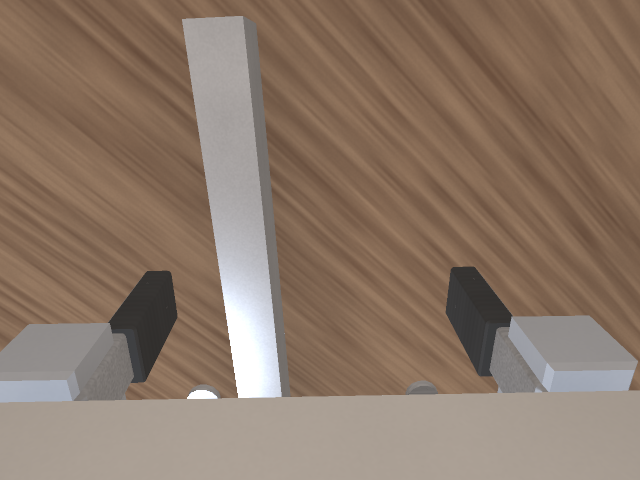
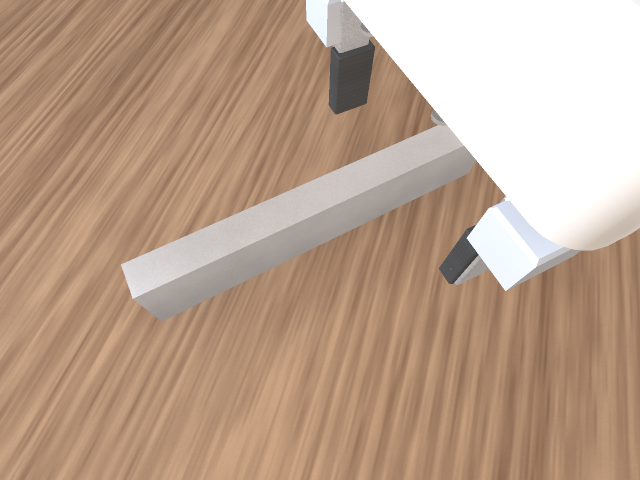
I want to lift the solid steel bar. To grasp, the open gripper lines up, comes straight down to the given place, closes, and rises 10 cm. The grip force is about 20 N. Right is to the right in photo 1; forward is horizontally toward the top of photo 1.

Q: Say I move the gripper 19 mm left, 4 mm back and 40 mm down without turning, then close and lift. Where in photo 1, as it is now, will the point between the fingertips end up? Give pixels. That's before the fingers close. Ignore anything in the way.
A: [257, 247]

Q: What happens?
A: It's held firmly, and lifts cleanly.
